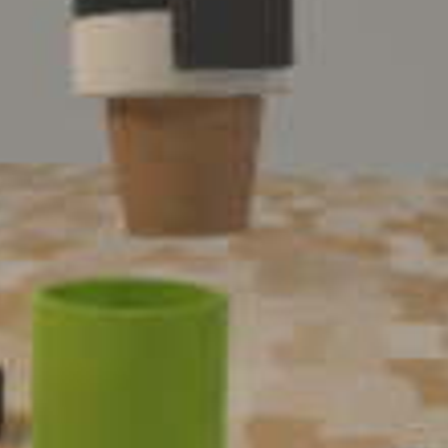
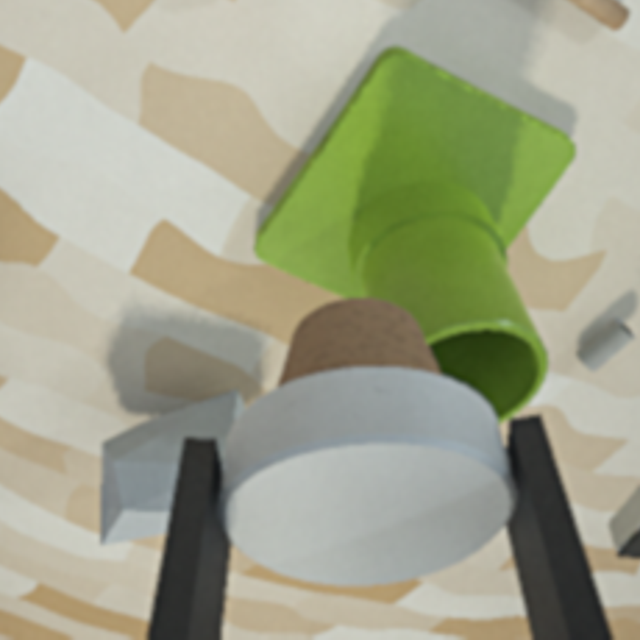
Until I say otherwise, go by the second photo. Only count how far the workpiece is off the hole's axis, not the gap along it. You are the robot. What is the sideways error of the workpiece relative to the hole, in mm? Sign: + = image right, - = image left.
-18.2 mm
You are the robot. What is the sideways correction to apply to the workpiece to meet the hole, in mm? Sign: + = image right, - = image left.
+18.2 mm
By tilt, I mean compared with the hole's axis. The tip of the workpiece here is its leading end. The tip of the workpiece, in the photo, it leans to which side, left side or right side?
right
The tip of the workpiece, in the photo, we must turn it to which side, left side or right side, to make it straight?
left
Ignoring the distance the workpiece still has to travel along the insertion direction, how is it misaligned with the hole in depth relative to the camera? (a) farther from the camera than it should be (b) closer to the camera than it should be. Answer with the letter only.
b
